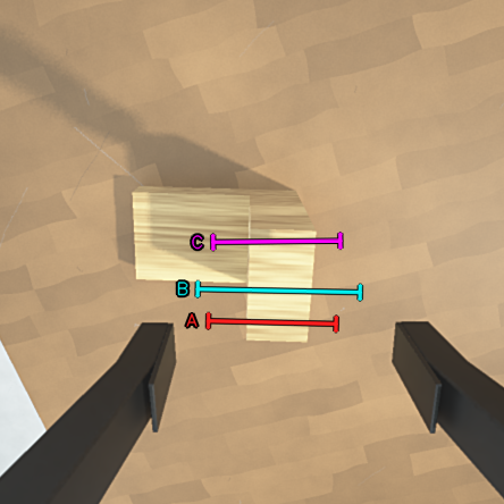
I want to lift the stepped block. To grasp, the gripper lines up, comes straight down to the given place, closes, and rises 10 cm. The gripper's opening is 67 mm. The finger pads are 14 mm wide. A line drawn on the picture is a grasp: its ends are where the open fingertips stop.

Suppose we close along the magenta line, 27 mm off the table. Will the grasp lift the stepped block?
Yes.
